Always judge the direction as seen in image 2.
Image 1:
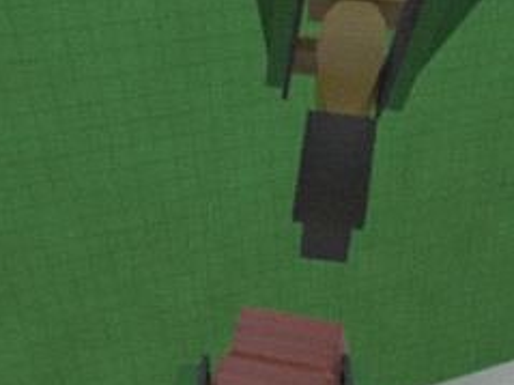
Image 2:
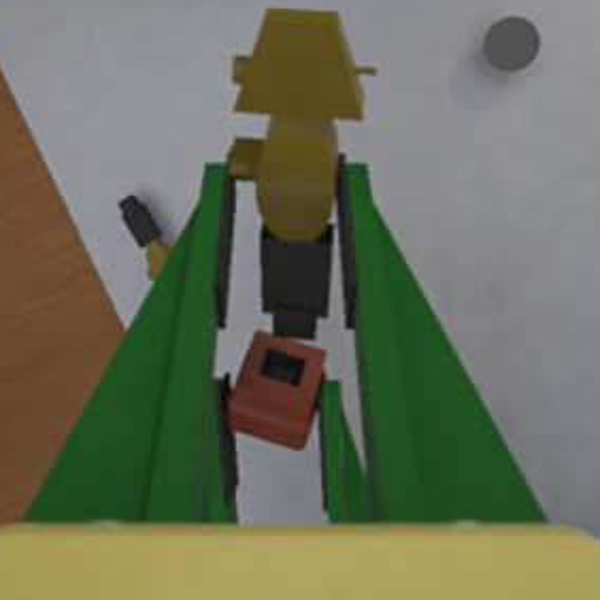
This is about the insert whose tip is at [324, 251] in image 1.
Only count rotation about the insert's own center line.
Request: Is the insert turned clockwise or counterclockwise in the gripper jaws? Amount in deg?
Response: clockwise, 6.5 degrees
